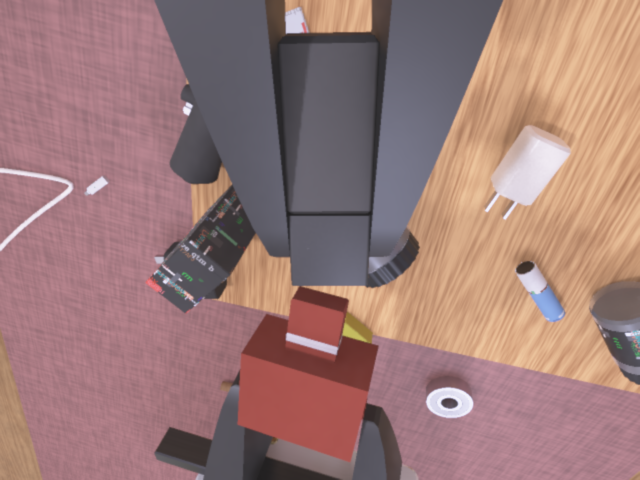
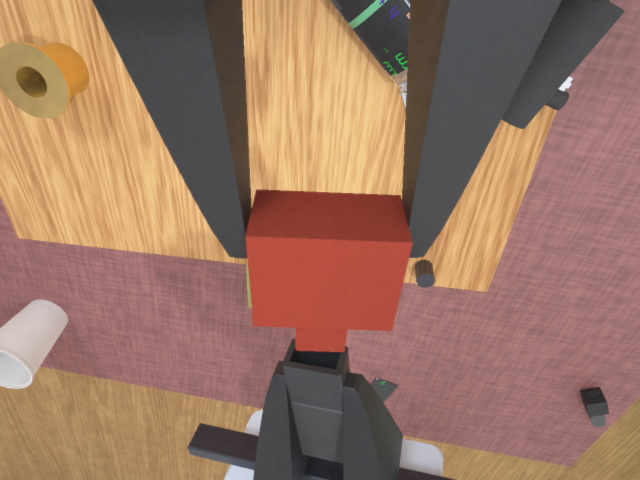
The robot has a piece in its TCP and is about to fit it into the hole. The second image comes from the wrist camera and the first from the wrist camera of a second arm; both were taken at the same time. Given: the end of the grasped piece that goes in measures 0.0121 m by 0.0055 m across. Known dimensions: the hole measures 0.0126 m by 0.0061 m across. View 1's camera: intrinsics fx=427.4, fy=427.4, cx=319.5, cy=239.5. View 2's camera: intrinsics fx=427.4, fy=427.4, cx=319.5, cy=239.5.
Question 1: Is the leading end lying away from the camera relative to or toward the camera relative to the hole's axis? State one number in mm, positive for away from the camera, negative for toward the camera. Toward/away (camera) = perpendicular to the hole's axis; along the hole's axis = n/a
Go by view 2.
-1.2

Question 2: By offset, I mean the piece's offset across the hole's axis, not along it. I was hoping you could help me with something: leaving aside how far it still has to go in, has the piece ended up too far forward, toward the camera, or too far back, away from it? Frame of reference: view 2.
forward
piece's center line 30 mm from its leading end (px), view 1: (305, 392)
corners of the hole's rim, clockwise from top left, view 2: (296, 343), (341, 350), (336, 369), (289, 361)
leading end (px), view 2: (320, 342)
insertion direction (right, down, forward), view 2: [0.09, 0.80, 0.59]
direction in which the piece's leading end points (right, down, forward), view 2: [-0.04, 0.77, 0.63]
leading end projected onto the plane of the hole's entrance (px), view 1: (320, 274)

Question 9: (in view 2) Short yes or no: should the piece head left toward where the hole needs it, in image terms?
Yes

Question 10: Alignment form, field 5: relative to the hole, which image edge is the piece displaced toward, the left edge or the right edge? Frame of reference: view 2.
Right edge

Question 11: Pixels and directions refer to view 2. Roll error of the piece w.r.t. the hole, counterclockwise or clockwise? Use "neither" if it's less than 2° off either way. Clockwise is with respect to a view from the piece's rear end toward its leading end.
counterclockwise

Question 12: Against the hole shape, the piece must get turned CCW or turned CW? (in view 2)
CW
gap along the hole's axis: 6.4 mm
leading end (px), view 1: (320, 298)
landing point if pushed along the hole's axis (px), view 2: (322, 358)
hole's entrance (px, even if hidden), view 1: (329, 273)

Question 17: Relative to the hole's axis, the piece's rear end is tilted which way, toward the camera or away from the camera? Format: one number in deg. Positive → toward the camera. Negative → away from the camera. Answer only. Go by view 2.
4
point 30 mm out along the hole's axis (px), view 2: (302, 269)
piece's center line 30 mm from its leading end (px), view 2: (326, 252)
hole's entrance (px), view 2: (315, 355)

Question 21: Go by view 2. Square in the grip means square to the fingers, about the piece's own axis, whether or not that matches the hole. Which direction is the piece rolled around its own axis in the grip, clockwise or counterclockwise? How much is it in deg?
0°

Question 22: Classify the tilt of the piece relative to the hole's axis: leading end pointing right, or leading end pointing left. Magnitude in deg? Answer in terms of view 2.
left, 7°

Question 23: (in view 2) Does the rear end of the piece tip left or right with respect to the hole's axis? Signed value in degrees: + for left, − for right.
-7
